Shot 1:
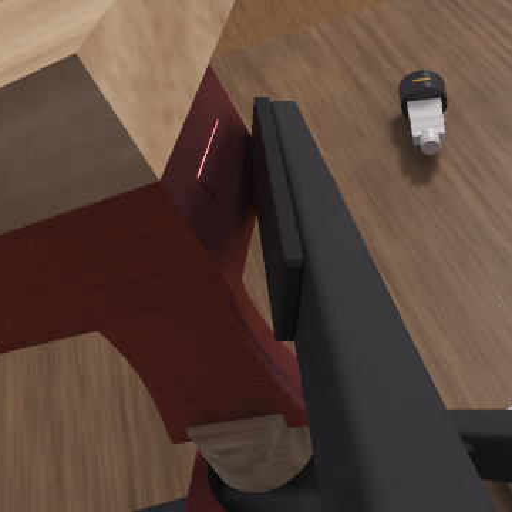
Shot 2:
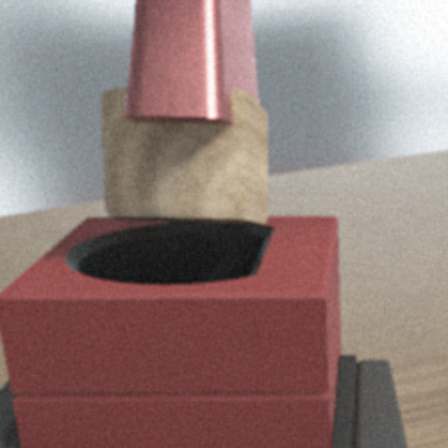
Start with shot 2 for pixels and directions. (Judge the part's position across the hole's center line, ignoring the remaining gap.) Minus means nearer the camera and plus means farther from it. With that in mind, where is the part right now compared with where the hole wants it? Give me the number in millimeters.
+1.0 mm

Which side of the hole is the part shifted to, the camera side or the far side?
The far side, 1.0 mm.

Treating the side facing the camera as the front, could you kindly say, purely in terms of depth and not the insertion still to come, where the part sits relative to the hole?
Behind it

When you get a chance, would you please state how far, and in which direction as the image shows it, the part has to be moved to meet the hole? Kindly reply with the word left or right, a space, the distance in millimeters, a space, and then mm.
left 1.6 mm

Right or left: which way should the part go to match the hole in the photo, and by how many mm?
Left, 1.6 mm

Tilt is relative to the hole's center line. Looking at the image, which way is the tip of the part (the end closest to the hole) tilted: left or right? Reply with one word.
left

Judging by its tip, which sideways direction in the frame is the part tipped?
Left

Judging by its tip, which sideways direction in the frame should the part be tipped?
Right

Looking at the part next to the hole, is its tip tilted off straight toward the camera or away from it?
Its tip is tilted off toward the camera.

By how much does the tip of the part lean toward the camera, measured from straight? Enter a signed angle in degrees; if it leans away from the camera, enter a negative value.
15°

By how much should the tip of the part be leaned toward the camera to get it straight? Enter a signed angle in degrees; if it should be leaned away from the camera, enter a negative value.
-15°
